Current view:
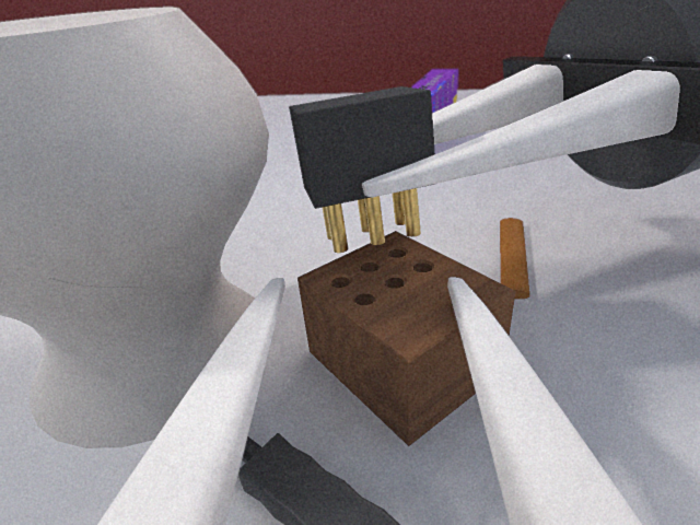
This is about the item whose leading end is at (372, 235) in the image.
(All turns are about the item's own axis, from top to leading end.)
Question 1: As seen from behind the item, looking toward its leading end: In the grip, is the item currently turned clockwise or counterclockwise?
Clockwise
